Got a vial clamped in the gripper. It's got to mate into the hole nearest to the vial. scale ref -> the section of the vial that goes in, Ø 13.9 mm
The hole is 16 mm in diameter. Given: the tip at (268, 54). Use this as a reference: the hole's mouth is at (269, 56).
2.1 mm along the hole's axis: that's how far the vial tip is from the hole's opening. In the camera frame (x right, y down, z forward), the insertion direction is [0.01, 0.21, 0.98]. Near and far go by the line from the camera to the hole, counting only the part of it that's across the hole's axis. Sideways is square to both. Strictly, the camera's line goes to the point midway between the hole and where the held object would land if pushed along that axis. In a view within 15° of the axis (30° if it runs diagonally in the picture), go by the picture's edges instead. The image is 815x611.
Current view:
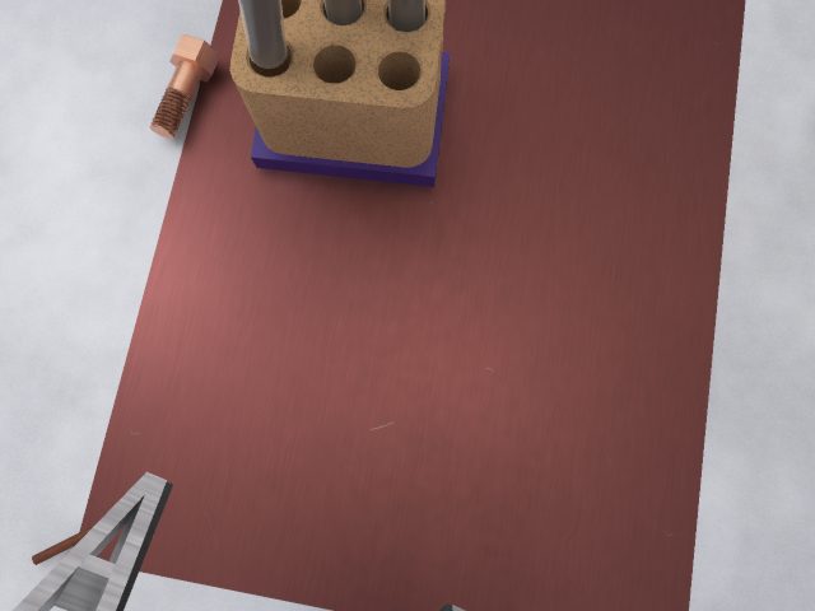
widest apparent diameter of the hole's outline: 43 px
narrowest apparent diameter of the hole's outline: 38 px
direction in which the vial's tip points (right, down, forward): [-0.09, 0.27, 0.96]
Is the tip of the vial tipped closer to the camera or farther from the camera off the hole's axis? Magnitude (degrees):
closer, 1.6°
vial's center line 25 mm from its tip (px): (261, 7)
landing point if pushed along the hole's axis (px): (269, 57)
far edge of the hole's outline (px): (263, 38)
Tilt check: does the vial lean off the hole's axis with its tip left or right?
left
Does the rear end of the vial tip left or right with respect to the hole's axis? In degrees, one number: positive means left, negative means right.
-7.1
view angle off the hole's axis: 33.7°
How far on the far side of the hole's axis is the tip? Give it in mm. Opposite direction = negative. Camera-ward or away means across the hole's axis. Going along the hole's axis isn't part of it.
-0.4
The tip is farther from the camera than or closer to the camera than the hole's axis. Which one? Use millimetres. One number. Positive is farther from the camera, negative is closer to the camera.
-0.4
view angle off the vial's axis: 36.1°
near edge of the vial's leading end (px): (273, 67)
